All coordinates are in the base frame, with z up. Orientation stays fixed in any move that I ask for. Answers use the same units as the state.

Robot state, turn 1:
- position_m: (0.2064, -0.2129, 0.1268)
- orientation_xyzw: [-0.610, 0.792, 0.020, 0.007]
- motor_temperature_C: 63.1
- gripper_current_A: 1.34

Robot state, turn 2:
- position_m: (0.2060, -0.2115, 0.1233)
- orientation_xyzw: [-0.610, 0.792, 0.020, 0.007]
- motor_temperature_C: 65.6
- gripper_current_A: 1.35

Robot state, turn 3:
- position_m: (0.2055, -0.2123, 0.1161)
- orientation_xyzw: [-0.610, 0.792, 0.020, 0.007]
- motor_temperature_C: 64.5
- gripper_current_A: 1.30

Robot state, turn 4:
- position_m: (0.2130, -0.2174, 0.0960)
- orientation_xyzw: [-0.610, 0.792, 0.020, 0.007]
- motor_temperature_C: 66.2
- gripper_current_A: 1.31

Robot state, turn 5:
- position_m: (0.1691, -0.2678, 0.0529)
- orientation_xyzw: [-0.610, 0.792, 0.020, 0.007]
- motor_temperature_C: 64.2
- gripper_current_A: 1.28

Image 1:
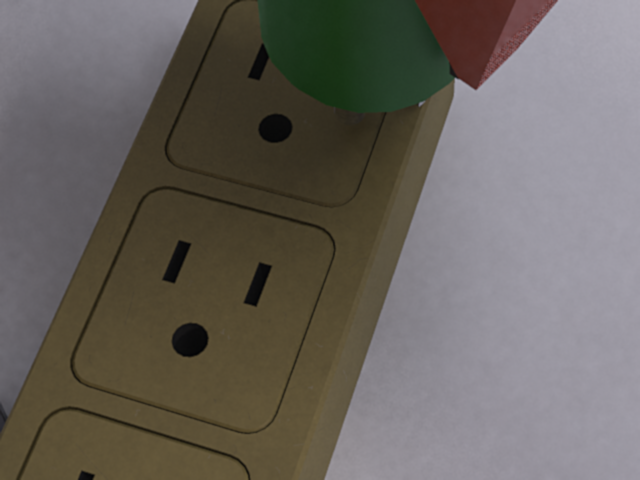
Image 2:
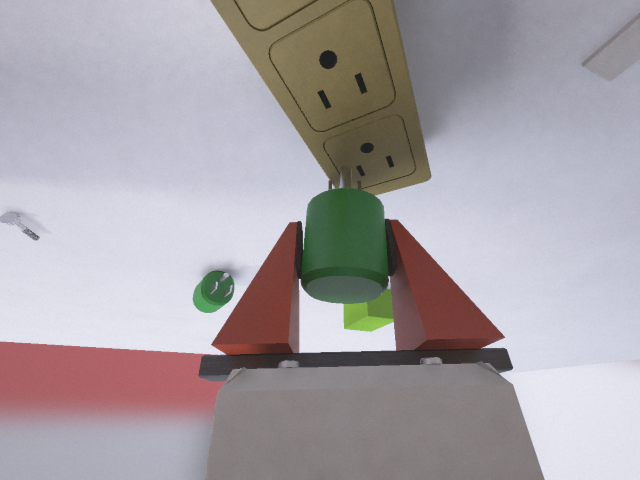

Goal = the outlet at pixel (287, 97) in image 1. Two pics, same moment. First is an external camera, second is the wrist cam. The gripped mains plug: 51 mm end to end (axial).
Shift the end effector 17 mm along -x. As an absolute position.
(0.1521, -0.2678, 0.0529)
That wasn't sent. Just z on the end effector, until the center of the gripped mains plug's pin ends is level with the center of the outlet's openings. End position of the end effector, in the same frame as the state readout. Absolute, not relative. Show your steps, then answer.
Now at (0.1691, -0.2678, 0.0529)
Move by (0.0000, 0.0000, -0.0019)
x: 0.1691 + 0.0000 = 0.1691
y: -0.2678 + 0.0000 = -0.2678
z: 0.0529 - 0.0019 = 0.0510
=> (0.1691, -0.2678, 0.0510)
